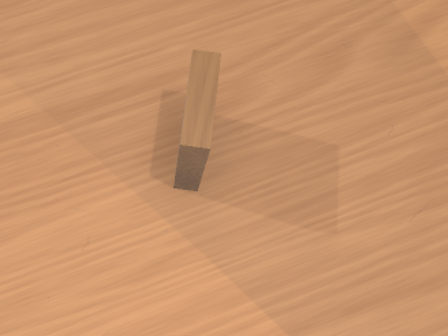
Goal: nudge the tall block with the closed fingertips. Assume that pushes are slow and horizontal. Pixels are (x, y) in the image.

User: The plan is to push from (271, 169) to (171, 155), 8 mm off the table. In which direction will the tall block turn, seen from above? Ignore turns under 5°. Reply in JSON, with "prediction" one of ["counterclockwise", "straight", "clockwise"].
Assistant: {"prediction": "clockwise"}
